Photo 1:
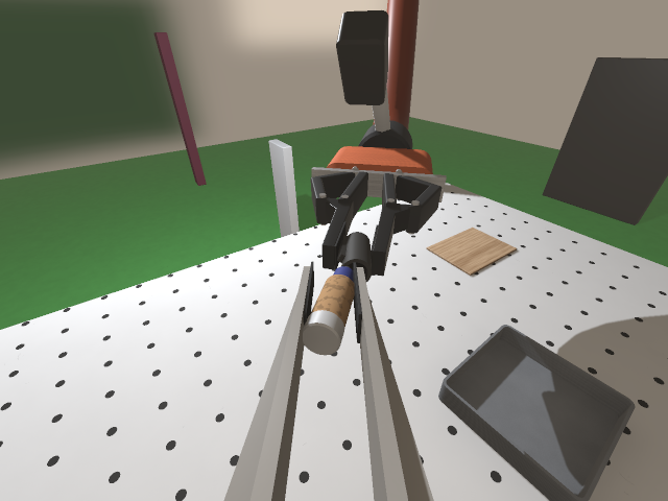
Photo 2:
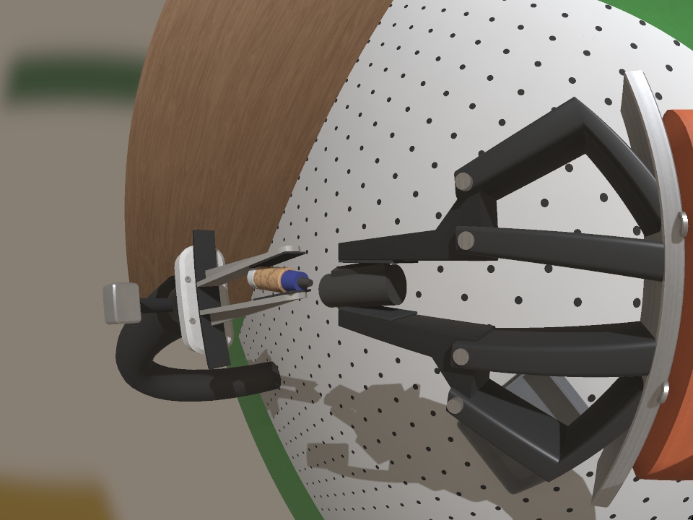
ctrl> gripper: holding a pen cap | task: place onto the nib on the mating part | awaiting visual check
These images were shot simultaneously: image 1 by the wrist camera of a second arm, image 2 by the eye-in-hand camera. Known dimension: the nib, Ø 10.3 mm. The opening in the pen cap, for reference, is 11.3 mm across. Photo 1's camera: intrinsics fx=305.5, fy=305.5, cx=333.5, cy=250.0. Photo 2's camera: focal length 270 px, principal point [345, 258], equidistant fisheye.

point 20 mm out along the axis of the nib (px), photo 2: [344, 286]
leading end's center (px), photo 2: [330, 290]
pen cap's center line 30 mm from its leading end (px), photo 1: [357, 246]
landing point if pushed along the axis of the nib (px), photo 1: [353, 280]
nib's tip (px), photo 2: [310, 282]
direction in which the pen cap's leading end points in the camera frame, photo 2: [-0.75, 0.14, 0.65]
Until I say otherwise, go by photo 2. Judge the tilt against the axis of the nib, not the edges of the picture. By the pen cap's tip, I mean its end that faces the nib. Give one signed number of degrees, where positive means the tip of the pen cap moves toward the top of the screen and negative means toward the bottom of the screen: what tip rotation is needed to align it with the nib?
8
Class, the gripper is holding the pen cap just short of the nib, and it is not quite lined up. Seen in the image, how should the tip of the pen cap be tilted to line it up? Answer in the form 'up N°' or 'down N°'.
up 8°
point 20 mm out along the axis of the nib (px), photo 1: [354, 250]
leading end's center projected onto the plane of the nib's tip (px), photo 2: [319, 289]
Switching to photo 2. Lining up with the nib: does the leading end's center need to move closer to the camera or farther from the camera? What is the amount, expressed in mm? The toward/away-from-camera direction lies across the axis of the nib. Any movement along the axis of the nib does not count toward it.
closer, 6.0 mm
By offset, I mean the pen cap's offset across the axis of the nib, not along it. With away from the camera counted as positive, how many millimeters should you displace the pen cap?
-6.0 mm
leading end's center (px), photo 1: [356, 272]
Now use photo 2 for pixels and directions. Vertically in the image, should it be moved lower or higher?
Higher
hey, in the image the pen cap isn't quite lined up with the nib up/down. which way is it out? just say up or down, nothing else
down
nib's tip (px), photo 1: [347, 268]
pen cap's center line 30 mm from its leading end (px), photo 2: [388, 285]
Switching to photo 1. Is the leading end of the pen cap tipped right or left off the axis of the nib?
right
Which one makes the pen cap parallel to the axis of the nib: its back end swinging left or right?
right
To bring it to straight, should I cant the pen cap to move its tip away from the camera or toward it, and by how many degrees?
Tip away from the camera, 2°
